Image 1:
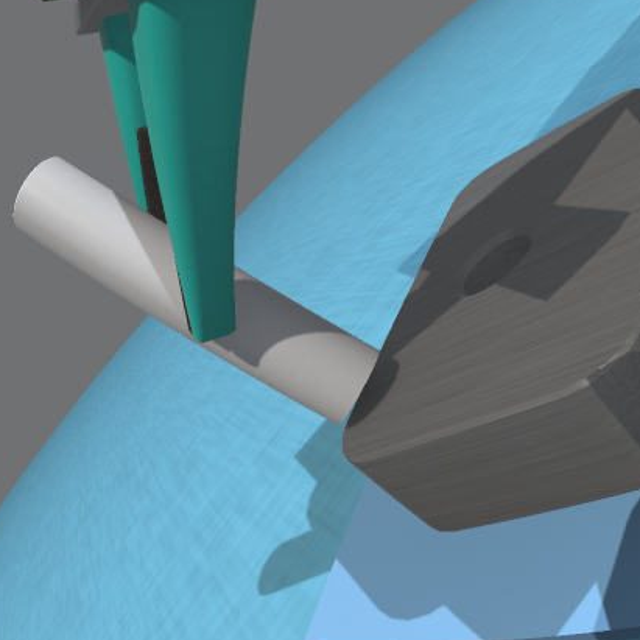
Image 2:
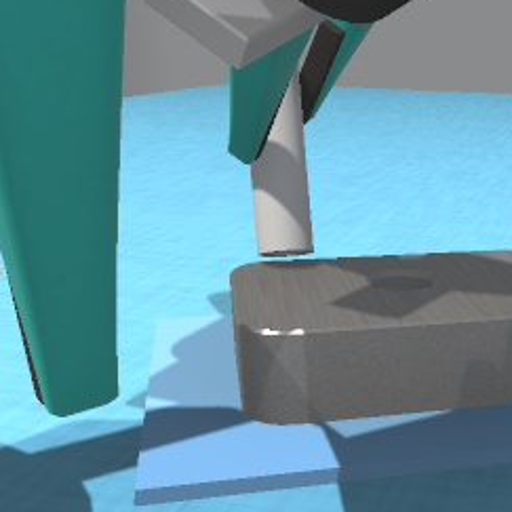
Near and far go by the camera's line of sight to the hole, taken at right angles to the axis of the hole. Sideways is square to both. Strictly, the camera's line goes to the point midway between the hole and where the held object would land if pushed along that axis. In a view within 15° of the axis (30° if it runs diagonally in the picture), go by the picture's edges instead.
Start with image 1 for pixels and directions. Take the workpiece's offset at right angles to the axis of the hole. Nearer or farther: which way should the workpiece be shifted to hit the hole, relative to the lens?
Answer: Farther

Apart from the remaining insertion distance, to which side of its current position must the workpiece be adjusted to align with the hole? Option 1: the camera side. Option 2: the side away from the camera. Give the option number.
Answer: 2

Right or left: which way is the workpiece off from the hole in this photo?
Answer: It's off to the left.

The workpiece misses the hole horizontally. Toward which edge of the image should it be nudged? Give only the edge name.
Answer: right

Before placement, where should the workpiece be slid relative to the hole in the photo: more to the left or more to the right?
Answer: It should be slid more to the right.

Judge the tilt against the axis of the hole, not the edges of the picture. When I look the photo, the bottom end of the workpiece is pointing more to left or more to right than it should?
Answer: right

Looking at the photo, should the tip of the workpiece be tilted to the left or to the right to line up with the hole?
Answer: To the left.

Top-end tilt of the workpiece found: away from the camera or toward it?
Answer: The top end is tilted 14° away from the camera.

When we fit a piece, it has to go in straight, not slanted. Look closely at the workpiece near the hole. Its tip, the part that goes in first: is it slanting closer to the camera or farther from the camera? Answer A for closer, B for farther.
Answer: A

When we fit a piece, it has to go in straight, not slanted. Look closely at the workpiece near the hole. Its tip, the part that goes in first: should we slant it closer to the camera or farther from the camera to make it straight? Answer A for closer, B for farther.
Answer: B
